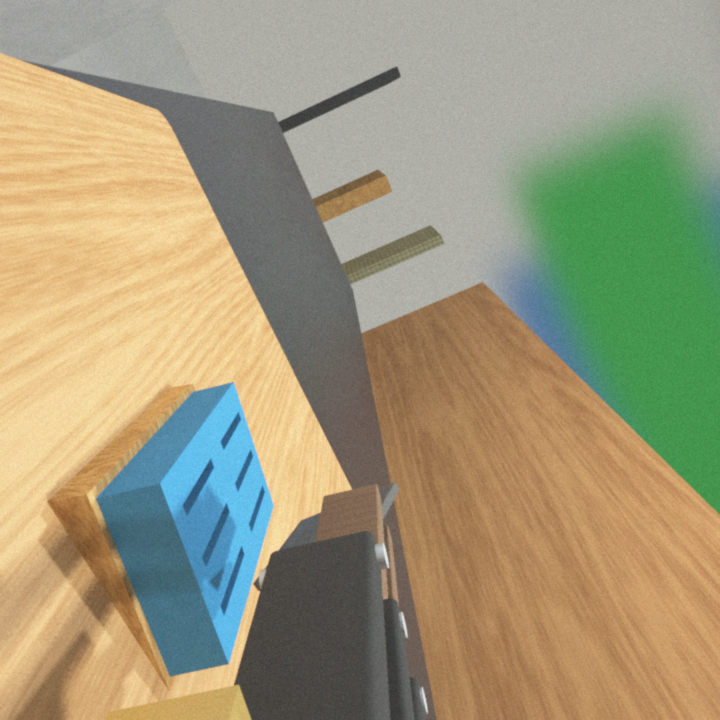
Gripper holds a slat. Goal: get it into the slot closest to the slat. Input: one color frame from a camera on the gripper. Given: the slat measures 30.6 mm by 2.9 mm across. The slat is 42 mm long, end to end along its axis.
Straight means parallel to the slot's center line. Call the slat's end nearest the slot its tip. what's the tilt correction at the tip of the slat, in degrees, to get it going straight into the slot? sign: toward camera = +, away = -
+32°
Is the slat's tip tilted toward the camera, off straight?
No.
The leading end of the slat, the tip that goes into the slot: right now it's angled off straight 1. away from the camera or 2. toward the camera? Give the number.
1
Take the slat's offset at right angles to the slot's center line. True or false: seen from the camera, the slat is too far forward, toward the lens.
True
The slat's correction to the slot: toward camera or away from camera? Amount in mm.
Away from camera, 4 mm.
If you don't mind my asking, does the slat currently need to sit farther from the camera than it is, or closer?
farther
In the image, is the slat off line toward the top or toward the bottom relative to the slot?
Toward the top
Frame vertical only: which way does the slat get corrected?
Toward the bottom
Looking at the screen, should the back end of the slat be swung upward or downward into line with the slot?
downward
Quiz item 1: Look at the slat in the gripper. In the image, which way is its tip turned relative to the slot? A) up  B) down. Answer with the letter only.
B
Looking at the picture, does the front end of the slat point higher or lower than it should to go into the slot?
lower
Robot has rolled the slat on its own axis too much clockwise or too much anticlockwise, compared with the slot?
clockwise
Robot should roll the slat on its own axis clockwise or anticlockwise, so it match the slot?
anticlockwise
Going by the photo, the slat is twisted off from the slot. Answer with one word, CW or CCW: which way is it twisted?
CW
